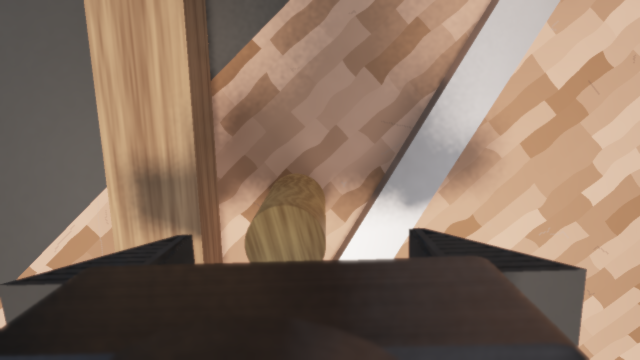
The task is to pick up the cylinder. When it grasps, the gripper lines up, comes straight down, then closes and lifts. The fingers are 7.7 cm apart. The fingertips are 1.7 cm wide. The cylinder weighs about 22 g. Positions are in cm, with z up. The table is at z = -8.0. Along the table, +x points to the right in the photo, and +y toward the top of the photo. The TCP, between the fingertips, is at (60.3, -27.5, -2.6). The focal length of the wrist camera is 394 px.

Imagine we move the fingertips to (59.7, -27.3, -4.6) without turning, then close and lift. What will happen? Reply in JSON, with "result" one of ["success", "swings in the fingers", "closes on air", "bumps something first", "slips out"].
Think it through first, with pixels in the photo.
Open fingertips: (195, 234) and (382, 228)
Their height above the table: 3.4 cm
Way in: clear.
The fingers overlap it by 2.5 cm from their tips.
Width at the pads: 2.7 cm
Once gripped, the pads press on it head-on.
Weight: about 22 g
Center of mass: (292, 219), 0.4 cm horizontally from the middle of where it's gripped
The pads can hold that.
Answer: {"result": "success"}

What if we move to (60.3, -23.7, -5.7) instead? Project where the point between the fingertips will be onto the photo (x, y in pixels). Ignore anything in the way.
(304, 141)

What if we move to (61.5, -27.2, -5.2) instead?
(333, 223)

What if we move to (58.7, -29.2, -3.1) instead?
(260, 291)

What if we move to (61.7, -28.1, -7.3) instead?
(335, 228)
